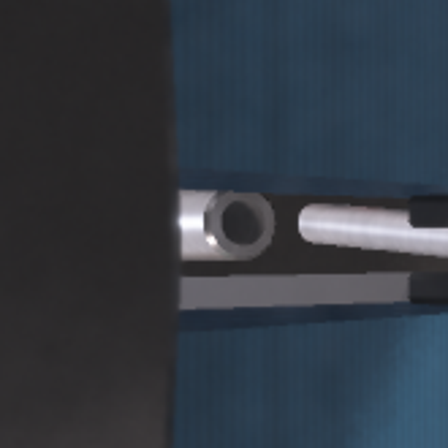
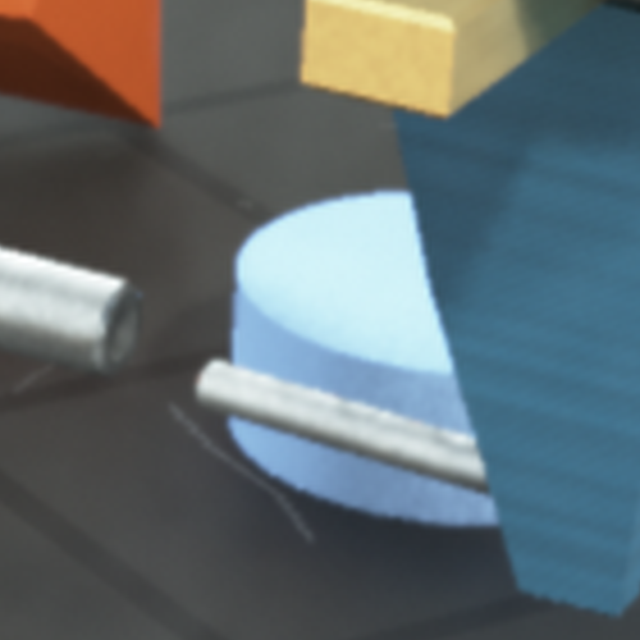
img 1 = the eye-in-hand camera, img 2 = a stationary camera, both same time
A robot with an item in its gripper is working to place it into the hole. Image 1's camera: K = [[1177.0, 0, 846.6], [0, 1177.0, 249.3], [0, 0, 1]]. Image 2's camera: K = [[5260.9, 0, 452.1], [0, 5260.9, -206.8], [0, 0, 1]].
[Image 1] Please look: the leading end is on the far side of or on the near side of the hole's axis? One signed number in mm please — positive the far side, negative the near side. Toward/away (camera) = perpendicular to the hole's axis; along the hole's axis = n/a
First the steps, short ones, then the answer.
Image 1: leading end at [313, 222], hole at [243, 222]
Image 2: leading end at [207, 384], hole at [122, 331]
Let g be the gap along the axis, d the offset away from image 1's camera, and s the offset downward in image 1
s ≈ 0.1 mm
In image 1 it looks 5.3 mm out along the axis: 0.52 g + 0.85 d = 5.3
In image 2 it looks 6.5 mm out along the axis: 0.91 g + 0.2 d - 0.36 s = 6.5
Solving: g = 6.7 mm, d = 2.1 mm
Answer: +2.1

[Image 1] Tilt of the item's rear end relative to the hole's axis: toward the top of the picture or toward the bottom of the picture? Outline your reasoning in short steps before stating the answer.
Leading end at [313, 222]
10 mm back along its center line: [390, 229]
If it were straight, that would be at [390, 221]
The difference has a component of 8.7 px toward the bottom of the picture
At about 12.44 px/mm, that's 8.7 / 12.44 = 0.7 mm
Its rear end leans asin(0.7 / 10) = 4° that way, so its leading end points toward the top of the picture
Answer: Down
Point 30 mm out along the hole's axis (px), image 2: [522, 435]
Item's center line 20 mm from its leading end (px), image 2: [464, 462]
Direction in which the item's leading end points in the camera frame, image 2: [-0.87, -0.21, 0.44]
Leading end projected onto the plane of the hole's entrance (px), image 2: [120, 361]
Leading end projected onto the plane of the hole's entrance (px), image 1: [267, 223]

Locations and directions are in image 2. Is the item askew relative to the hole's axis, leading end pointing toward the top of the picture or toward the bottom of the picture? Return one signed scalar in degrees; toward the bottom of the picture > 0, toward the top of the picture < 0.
-2

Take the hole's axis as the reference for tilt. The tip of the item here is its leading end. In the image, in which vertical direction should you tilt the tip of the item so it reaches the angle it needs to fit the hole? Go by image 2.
Down
